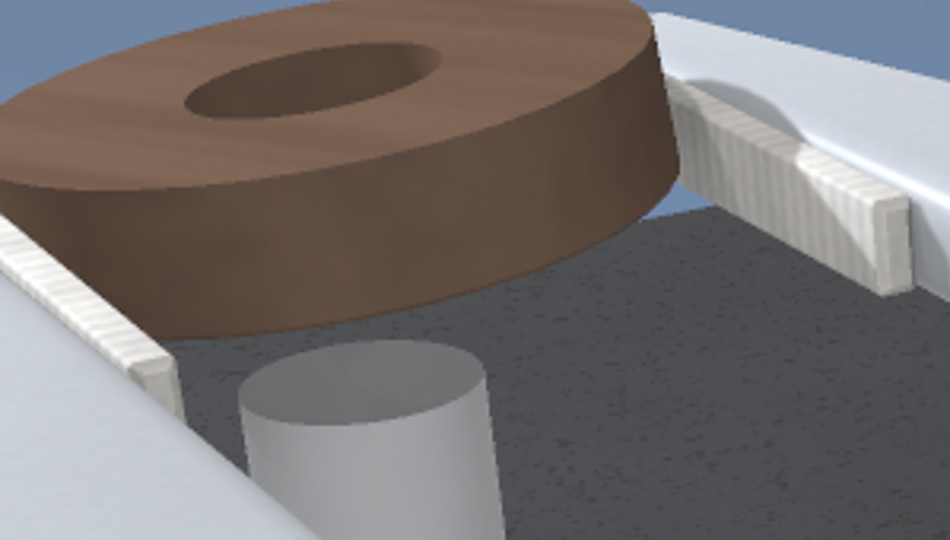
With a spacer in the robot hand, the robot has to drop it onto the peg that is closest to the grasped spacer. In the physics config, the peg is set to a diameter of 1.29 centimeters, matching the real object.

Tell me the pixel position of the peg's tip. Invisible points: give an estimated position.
[361, 381]
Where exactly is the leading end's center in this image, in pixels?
[348, 222]
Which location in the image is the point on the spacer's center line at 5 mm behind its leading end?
[326, 132]
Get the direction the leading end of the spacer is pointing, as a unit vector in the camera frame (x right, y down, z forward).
[0.11, 0.89, 0.43]
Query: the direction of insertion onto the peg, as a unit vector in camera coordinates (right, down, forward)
[0.02, 0.90, 0.44]
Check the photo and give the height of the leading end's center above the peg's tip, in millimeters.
8.3
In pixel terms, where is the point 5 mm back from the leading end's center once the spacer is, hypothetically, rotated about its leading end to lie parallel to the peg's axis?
[335, 131]
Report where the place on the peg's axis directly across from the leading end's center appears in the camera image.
[340, 233]
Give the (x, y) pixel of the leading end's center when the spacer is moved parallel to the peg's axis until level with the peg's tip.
[369, 369]
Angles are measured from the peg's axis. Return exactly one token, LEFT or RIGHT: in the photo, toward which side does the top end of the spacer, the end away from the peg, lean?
LEFT
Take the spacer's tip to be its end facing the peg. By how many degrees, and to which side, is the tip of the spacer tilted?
5.2° to the right
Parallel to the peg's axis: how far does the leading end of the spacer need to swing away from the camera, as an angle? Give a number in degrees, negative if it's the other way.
1.7
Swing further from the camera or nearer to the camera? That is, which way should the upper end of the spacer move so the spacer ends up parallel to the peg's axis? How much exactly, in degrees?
1.7° nearer
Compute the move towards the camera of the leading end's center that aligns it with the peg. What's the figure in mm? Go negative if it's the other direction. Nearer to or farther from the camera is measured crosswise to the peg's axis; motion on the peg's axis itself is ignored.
1.7
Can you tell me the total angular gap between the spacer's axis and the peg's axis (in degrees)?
5.5
